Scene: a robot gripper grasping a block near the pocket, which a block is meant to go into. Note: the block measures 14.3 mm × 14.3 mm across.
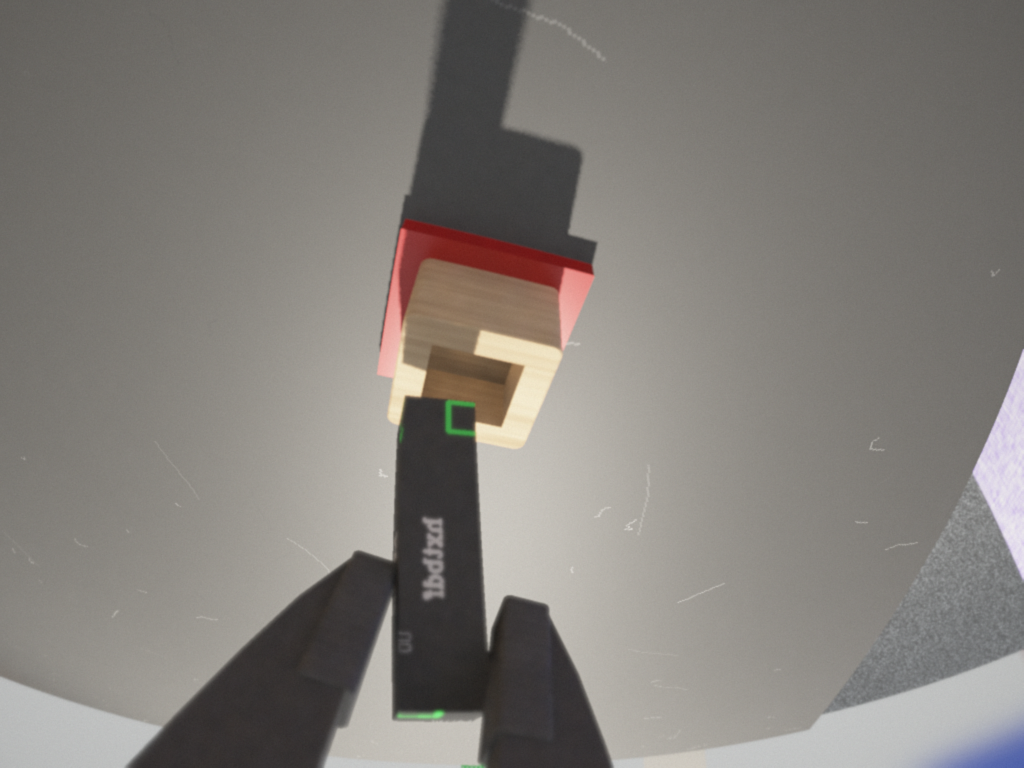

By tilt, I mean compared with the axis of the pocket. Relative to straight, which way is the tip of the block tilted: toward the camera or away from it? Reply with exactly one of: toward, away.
toward

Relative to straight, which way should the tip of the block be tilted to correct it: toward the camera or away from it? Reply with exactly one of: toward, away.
away

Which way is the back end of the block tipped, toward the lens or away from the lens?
Away from the lens

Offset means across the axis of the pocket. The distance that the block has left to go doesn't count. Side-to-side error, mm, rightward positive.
-6.4 mm

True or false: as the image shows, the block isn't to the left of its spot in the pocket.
False

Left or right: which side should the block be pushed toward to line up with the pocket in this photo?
right

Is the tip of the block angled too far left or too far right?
Too far left

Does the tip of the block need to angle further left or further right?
Further right
